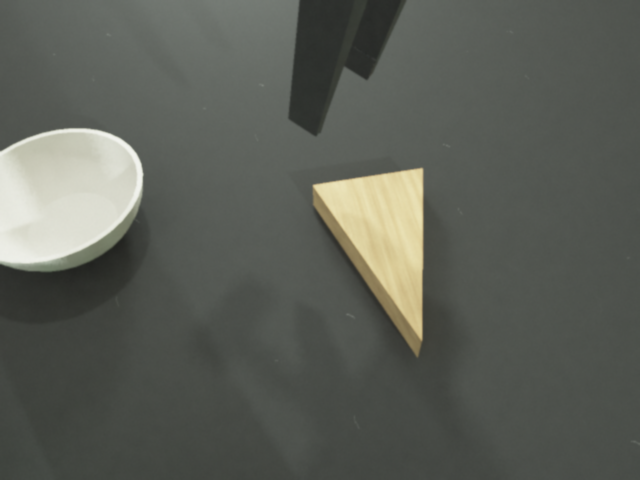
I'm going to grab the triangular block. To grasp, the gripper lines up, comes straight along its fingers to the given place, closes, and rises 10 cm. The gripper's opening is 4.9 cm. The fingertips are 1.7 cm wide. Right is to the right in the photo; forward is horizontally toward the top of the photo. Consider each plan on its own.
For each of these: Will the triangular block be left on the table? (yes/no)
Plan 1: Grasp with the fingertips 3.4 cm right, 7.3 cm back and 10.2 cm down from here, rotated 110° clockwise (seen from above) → yes
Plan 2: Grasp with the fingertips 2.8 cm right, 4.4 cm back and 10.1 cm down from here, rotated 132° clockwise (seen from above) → yes
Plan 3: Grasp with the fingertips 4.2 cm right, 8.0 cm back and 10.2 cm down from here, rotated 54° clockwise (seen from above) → no
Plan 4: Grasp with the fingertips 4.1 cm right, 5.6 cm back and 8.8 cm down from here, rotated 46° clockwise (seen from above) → yes
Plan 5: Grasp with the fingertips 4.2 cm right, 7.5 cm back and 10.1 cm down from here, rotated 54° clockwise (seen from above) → no
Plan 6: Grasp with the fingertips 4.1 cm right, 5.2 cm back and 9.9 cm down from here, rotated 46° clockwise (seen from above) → no
